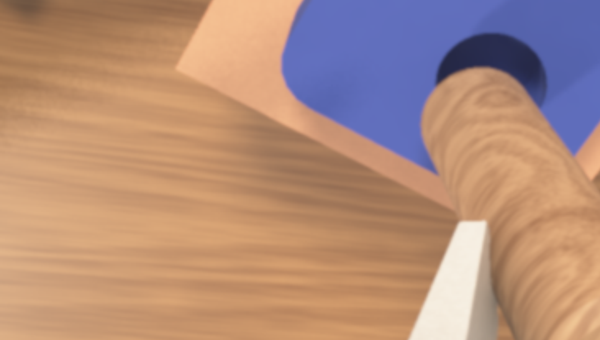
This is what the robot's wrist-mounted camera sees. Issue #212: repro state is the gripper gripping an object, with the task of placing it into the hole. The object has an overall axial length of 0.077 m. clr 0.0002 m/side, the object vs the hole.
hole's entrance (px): [491, 85]
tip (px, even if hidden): [475, 117]
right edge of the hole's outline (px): [546, 79]
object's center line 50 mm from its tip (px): [557, 258]
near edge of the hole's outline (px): [485, 32]
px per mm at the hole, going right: 5.6
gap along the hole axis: 8 mm
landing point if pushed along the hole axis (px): [473, 99]

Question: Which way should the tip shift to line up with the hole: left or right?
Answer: right

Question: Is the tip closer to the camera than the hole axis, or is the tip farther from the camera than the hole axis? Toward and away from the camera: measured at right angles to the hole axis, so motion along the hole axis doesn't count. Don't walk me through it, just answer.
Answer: farther

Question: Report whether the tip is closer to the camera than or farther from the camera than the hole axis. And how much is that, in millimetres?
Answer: farther, 2 mm

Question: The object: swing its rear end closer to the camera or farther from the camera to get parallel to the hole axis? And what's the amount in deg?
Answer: farther, 1 degree

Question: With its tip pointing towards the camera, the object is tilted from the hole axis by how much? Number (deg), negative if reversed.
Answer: -1

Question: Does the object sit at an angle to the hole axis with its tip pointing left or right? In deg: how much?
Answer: left, 11 degrees

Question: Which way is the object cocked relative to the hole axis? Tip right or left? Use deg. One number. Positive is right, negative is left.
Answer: -11
